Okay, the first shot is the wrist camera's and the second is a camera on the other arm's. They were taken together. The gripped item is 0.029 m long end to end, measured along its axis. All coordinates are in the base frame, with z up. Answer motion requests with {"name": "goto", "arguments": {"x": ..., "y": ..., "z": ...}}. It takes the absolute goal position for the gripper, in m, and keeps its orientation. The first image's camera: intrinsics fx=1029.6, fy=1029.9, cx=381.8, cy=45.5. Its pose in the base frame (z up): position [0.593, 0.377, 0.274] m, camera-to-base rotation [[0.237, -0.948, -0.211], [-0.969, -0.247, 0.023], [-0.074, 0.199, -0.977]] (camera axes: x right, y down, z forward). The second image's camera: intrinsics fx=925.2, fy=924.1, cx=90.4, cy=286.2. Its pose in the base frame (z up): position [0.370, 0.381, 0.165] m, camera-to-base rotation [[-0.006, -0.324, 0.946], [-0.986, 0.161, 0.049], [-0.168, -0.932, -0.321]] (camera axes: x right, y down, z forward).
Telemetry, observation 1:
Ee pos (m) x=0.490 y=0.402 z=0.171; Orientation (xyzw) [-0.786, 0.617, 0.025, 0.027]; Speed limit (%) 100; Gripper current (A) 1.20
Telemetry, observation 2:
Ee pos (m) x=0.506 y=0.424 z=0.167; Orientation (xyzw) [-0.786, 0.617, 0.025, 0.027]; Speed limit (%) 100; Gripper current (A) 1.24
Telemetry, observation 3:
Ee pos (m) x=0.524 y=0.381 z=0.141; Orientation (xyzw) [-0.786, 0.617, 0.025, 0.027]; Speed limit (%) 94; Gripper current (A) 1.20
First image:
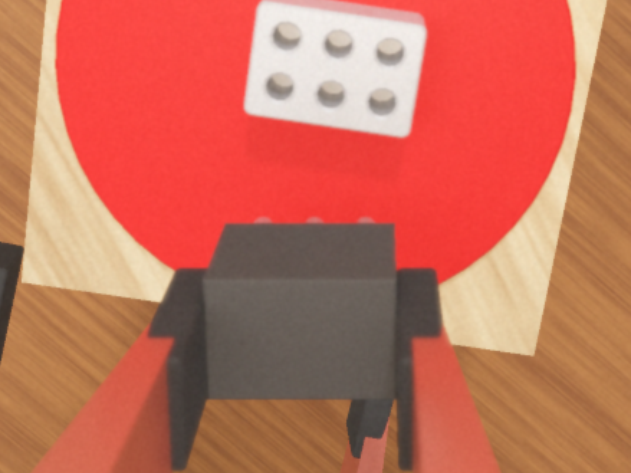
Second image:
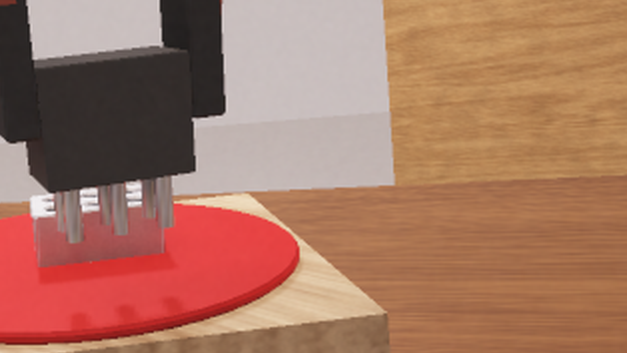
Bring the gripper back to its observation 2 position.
{"name": "goto", "arguments": {"x": 0.506, "y": 0.424, "z": 0.167}}
